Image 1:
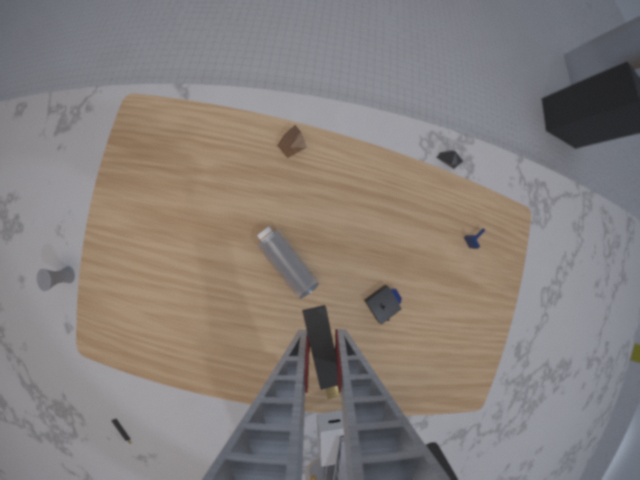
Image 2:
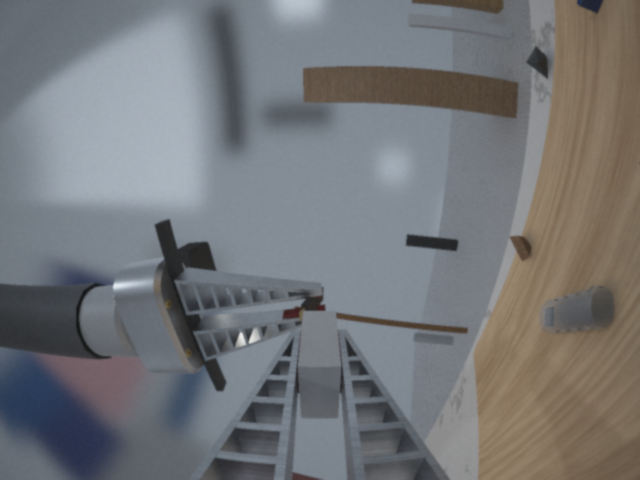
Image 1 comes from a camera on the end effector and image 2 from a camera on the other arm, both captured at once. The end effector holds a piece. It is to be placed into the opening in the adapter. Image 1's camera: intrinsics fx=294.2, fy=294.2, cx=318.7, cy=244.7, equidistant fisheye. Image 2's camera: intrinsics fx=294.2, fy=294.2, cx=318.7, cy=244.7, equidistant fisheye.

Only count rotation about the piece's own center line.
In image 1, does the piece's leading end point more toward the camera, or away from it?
away
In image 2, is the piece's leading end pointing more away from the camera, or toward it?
toward
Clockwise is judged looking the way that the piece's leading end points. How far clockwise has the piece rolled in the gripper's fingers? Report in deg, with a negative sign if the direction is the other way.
-8.8
